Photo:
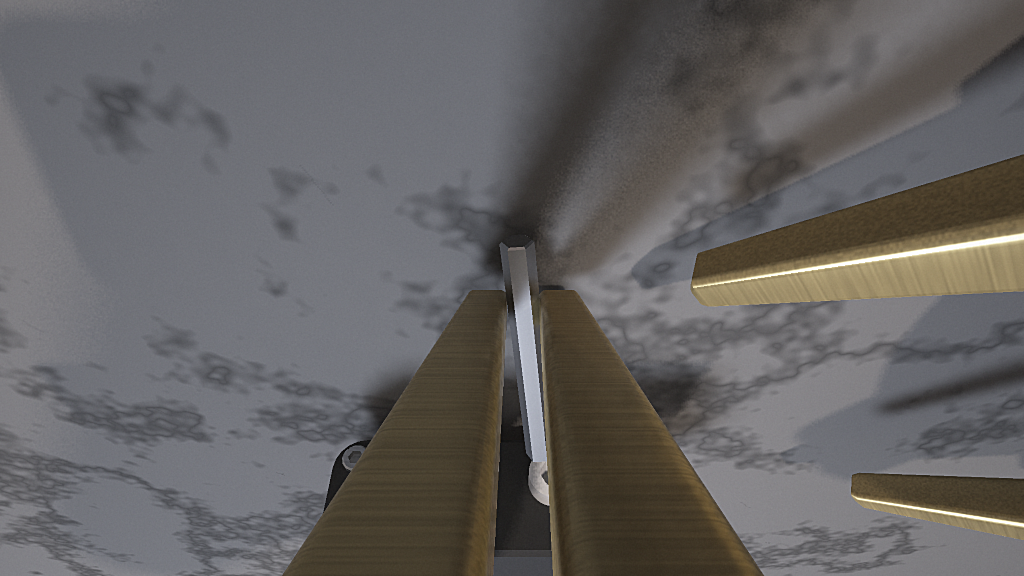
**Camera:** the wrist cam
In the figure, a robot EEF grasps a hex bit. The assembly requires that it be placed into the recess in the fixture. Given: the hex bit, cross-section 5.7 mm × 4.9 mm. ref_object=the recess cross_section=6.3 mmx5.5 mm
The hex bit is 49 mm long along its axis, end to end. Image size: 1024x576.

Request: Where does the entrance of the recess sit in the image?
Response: (553, 472)
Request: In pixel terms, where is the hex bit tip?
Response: (540, 453)
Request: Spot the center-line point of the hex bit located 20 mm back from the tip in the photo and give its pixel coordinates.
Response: (531, 378)
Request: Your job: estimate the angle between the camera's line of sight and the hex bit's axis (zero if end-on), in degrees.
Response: 43
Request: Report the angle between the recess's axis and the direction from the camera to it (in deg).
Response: 24
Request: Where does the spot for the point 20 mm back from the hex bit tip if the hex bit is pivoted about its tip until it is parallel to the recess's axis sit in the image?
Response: (542, 403)
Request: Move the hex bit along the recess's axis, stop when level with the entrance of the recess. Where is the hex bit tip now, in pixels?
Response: (539, 471)
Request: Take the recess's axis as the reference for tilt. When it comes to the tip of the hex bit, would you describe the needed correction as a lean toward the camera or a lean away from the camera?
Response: Away
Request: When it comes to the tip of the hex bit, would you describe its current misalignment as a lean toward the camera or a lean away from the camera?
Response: Toward
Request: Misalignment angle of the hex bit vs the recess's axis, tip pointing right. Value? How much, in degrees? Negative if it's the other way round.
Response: 7
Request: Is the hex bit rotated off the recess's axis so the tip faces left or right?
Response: Right
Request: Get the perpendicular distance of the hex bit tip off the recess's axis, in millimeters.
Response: 3.1
